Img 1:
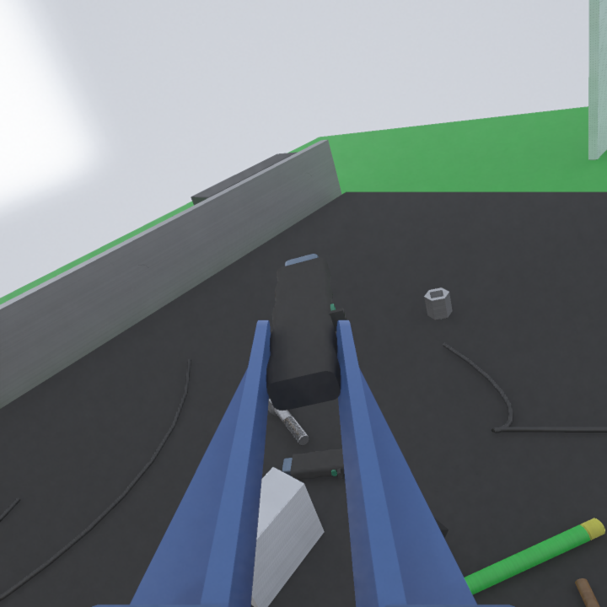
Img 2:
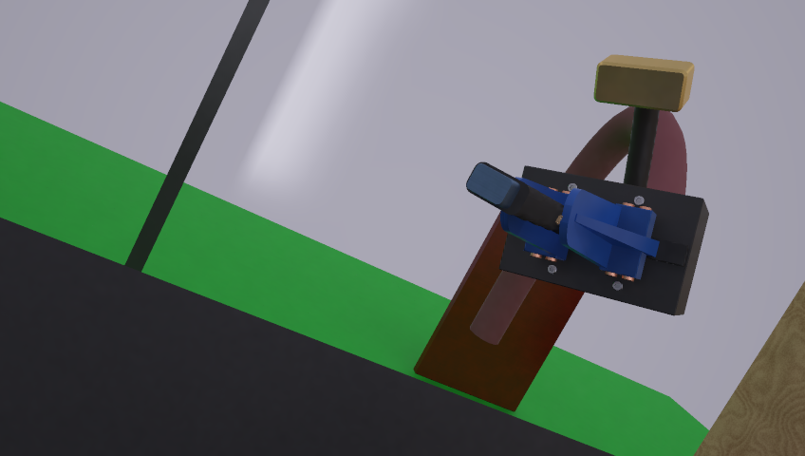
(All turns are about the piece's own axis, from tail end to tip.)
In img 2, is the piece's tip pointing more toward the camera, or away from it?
toward
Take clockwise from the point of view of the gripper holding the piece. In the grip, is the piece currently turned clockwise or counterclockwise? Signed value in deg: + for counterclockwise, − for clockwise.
16
